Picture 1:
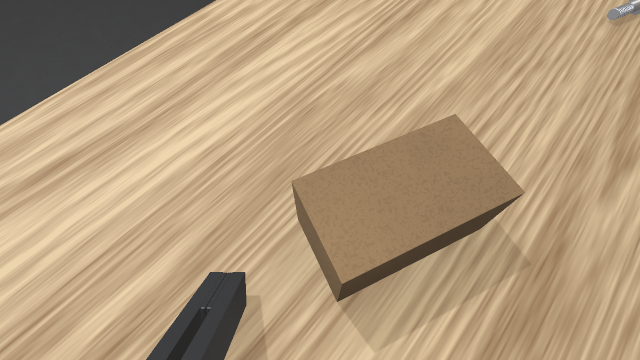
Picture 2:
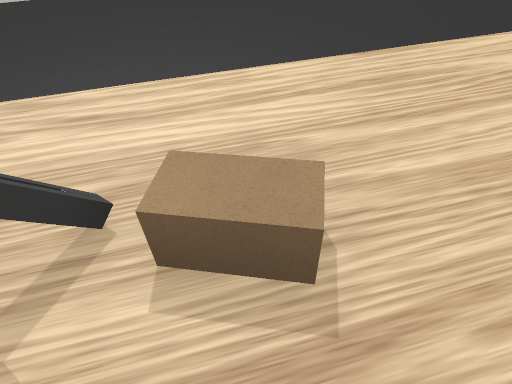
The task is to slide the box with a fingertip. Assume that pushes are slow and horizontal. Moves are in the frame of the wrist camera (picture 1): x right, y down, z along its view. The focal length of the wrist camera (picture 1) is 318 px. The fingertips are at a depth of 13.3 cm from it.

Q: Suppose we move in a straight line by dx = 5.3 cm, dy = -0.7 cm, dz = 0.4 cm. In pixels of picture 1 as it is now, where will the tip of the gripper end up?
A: (354, 268)

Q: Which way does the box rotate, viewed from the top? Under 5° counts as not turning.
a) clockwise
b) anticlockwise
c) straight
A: b

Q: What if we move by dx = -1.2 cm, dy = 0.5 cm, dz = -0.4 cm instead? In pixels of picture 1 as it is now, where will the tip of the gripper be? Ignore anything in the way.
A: (194, 303)

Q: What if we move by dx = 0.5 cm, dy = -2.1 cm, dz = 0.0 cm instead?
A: (240, 237)

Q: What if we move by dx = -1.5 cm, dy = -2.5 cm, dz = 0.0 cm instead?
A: (191, 229)
